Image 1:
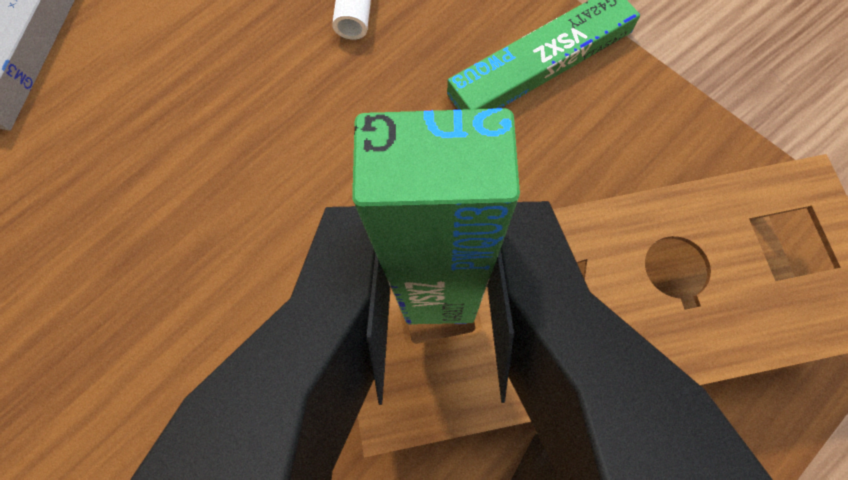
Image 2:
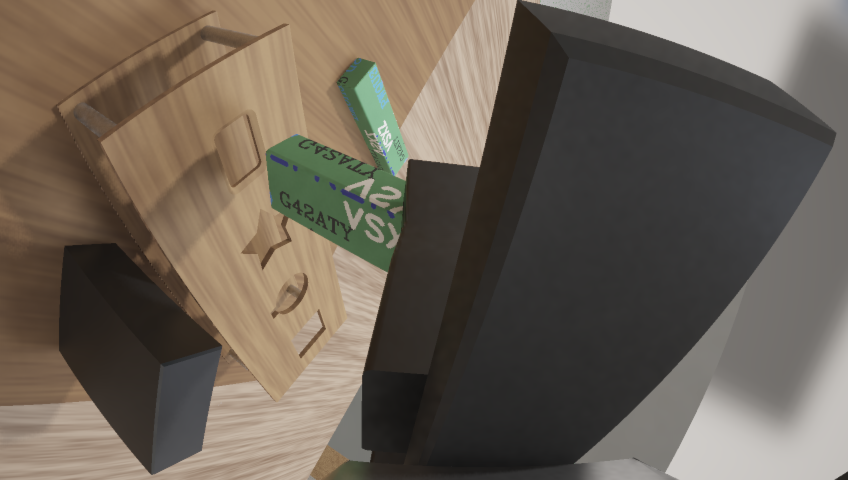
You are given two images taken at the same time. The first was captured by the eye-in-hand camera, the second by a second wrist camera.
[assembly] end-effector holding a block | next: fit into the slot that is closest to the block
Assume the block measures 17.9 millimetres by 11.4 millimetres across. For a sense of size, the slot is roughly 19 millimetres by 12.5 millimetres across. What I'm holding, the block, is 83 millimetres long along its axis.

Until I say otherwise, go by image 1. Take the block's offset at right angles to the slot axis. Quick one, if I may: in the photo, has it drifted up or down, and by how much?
Up, 1.0 mm

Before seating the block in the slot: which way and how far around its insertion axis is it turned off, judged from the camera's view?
clockwise 11°

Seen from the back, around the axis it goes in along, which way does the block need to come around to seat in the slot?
Counterclockwise

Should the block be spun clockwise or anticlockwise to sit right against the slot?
anticlockwise
